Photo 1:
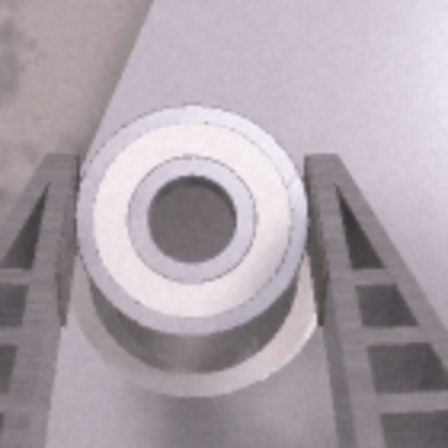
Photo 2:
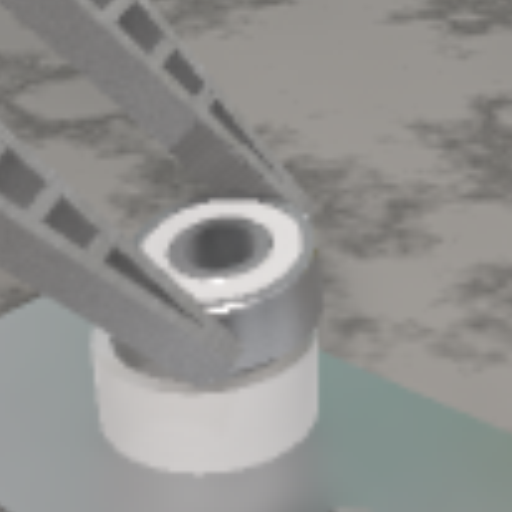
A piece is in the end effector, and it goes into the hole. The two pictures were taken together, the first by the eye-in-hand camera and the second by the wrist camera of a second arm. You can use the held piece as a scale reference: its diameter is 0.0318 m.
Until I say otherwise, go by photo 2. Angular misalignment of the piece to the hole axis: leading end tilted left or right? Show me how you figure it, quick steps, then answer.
Leading end at [229, 307]
10 mm back along its center line: [222, 260]
If it were straight, that would be at [226, 254]
The difference has a component of 4.5 px left
At about 6.08 px/mm, that's 4.5 / 6.08 = 0.7 mm
Its tail end leans asin(0.7 / 10) = 4° that way, so its leading end points right
So: Right

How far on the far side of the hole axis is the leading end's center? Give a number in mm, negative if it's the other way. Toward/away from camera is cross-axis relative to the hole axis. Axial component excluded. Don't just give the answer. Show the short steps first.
Leading end at [229, 307], hole at [203, 332]
Gap along the axis ≈ 6.4 mm
Pushed straight in, it lands at [232, 340]
Its miss has a component of 10.3 px toward the camera
Scale that way ≈ 2.96 px/mm
Offset = 10.3 / 2.96 = 3.5 mm
So: -3.5

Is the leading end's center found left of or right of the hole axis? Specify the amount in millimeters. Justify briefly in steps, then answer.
Leading end at [229, 307], hole at [203, 332]
Gap along the axis ≈ 6.4 mm
Pushed straight in, it lands at [232, 340]
Its miss has a component of 28.2 px right
Scale that way ≈ 5.81 px/mm
Offset = 28.2 / 5.81 = 4.9 mm
So: Right, 4.9 mm

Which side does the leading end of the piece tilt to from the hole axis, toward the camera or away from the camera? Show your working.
Leading end at [229, 307]
10 mm back along its center line: [222, 260]
If it were straight, that would be at [226, 254]
The difference has a component of 4.6 px toward the camera
At about 2.79 px/mm, that's 4.6 / 2.79 = 1.6 mm
Its tail end leans asin(1.6 / 10) = 9° that way, so its leading end points away from the camera
So: Away
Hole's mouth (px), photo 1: [191, 269]
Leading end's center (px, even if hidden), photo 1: [192, 227]
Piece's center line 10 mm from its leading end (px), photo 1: [192, 221]
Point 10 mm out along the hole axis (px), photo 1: [179, 265]
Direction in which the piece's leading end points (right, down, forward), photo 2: [0.20, 0.80, 0.57]
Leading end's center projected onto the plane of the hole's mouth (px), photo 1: [199, 230]
